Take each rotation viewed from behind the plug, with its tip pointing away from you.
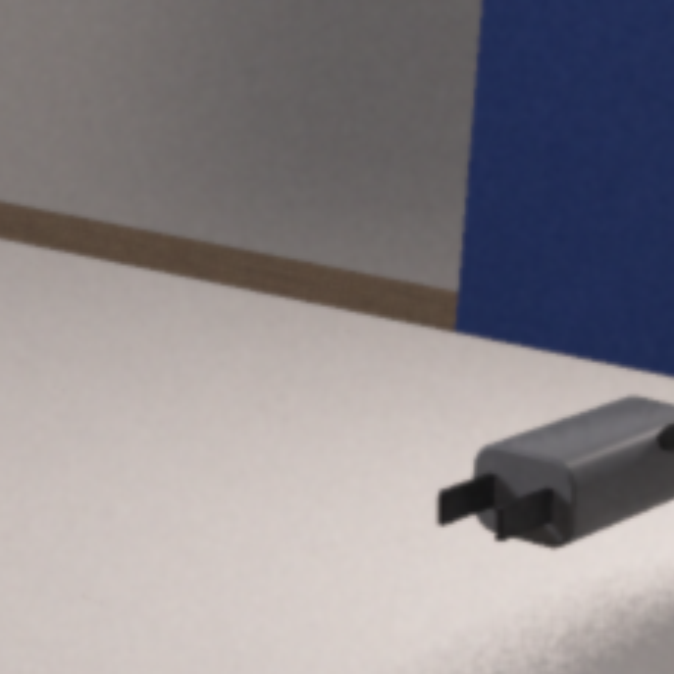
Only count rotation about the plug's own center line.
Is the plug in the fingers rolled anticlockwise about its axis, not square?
Yes
